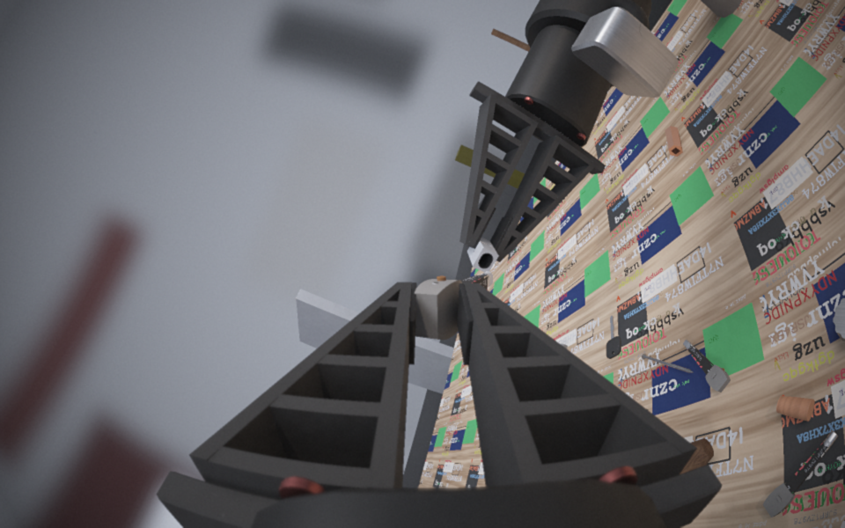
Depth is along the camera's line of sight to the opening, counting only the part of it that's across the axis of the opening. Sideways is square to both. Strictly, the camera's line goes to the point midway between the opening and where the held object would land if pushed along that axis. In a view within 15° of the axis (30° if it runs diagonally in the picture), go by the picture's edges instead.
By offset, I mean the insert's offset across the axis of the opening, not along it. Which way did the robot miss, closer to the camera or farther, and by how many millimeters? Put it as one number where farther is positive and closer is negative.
+5.0 mm

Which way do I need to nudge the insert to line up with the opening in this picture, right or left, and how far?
Right, 2.5 mm

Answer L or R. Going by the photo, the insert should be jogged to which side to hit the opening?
R

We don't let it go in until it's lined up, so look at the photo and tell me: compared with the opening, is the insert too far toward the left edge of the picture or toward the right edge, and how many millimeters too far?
Toward the left edge, 2.5 mm

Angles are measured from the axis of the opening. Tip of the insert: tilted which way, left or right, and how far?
17° to the right

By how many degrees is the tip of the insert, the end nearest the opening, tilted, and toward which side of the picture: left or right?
17° to the right

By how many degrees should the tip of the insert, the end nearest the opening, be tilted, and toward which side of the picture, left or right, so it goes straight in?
17° to the left

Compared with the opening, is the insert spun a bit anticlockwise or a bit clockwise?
anticlockwise

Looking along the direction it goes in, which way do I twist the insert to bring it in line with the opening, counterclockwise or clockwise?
Twist it 31° clockwise.

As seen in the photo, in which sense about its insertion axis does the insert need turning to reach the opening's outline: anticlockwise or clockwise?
clockwise

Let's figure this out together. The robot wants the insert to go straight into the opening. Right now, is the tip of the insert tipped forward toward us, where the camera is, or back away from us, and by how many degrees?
Back away from us, 23 degrees.

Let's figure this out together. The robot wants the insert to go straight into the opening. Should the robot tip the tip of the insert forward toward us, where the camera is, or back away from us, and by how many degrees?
Forward toward us, 23 degrees.

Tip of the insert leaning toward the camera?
No
